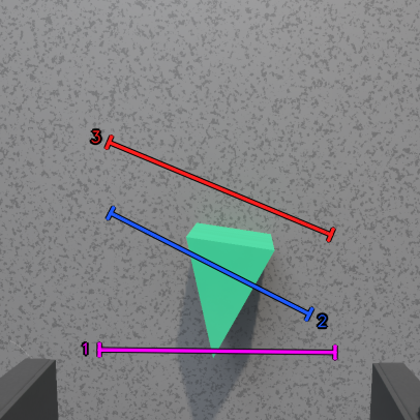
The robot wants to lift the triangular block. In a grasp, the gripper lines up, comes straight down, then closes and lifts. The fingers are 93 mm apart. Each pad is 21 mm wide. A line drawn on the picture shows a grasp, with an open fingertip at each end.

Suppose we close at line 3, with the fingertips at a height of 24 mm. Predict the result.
The fingers miss it, and close on air.
